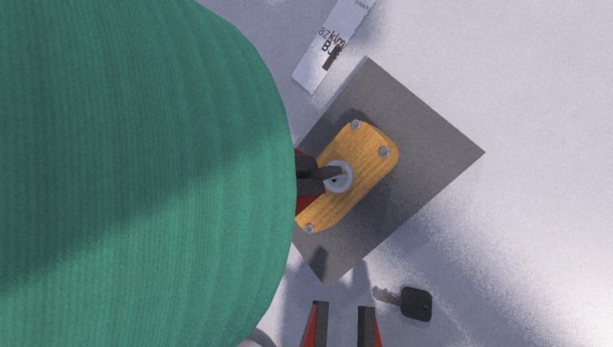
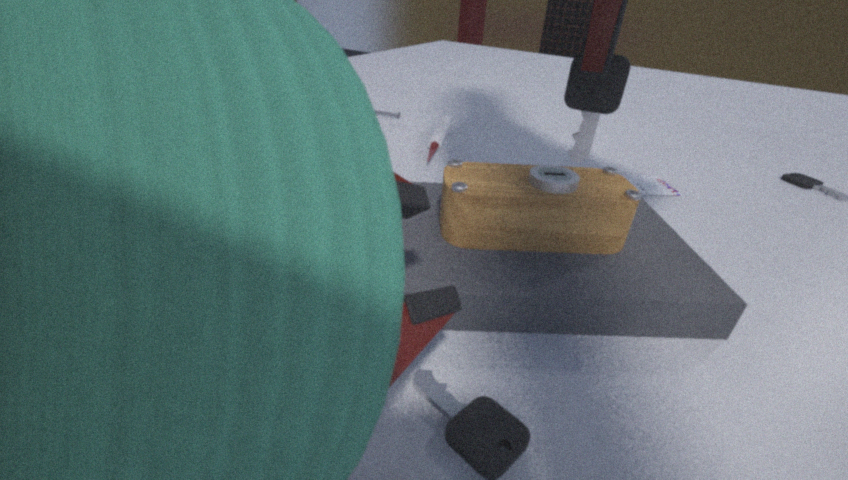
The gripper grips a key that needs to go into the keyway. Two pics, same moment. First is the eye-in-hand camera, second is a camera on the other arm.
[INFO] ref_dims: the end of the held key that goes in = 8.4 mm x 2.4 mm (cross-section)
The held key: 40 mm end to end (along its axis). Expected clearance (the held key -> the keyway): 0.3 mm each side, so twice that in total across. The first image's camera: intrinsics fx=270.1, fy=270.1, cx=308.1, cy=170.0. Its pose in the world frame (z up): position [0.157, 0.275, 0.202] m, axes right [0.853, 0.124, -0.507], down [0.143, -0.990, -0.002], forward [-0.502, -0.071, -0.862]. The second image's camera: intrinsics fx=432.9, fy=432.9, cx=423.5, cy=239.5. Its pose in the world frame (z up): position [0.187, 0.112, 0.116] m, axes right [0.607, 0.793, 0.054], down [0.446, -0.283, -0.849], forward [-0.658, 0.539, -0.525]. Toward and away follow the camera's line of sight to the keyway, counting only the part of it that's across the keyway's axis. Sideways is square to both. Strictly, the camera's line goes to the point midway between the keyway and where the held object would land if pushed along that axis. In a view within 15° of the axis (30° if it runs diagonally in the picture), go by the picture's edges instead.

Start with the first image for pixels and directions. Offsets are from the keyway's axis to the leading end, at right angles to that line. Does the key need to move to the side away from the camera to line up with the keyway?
Yes
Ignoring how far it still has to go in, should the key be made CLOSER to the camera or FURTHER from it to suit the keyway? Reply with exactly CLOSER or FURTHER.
FURTHER
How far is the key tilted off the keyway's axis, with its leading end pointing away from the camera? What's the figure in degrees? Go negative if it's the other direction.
0.0
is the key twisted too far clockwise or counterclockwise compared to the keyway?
clockwise
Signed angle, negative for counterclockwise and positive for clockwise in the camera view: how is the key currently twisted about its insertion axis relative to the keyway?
25.4°
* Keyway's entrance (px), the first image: (337, 176)
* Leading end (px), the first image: (343, 175)
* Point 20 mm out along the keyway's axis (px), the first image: (322, 177)
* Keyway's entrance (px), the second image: (554, 174)
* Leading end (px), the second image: (576, 161)
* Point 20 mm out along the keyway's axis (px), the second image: (565, 127)
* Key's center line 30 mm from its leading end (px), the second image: (595, 84)
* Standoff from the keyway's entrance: 7.7 mm
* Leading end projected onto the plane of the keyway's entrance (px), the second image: (571, 179)
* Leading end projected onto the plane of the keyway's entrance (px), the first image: (348, 175)
